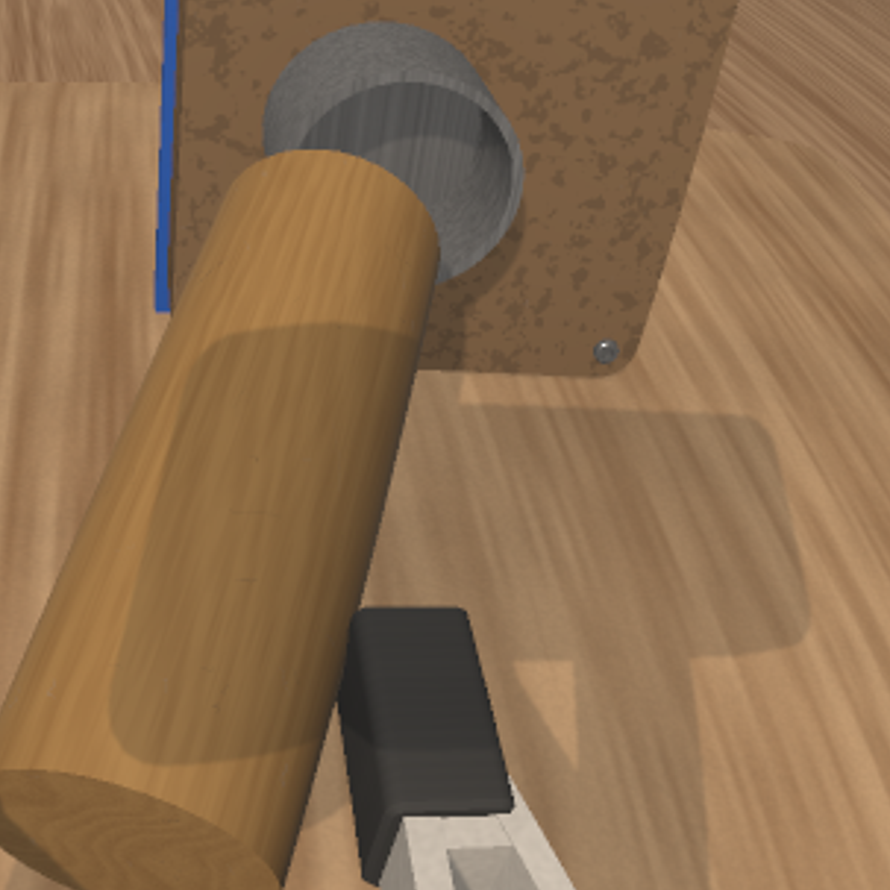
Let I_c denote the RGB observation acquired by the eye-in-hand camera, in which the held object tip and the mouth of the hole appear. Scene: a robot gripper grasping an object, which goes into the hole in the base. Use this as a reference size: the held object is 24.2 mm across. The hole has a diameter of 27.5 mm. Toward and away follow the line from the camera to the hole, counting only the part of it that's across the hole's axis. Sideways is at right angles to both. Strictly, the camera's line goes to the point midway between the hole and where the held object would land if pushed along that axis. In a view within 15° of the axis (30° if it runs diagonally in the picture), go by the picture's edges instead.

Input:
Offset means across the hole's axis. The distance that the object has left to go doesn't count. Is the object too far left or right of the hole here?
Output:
left
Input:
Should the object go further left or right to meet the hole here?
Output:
right
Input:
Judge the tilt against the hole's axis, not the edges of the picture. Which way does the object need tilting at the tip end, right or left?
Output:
Left
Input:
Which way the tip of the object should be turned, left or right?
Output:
It should be turned to the left.
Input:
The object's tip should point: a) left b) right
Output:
a
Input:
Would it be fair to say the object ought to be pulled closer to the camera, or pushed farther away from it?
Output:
pushed
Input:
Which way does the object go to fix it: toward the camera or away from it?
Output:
Away from the camera, 5.3 mm.
